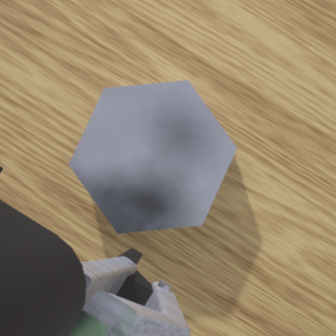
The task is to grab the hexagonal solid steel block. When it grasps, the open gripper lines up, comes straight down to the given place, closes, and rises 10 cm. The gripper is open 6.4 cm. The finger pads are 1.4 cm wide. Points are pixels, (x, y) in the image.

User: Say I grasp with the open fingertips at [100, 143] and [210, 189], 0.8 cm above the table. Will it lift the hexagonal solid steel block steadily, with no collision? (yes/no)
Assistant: no
